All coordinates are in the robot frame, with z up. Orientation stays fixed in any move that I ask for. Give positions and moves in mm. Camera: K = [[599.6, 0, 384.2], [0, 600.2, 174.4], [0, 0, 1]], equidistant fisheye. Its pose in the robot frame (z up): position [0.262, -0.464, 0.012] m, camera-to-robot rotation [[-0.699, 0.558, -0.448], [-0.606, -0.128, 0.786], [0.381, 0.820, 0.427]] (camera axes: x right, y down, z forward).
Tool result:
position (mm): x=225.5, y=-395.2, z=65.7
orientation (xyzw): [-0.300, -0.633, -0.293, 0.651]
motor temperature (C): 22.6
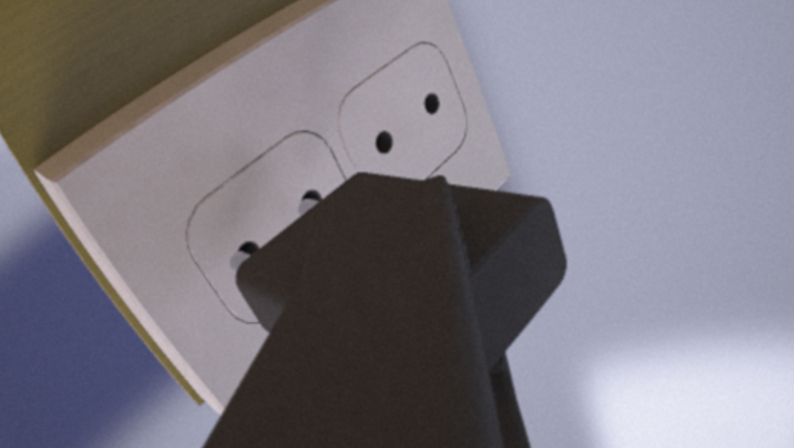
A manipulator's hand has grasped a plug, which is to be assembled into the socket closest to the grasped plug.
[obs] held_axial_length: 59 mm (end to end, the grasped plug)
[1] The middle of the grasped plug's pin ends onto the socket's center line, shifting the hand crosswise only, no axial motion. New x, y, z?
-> x=221.4, y=-394.9, z=67.8
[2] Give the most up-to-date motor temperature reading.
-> 22.6 C
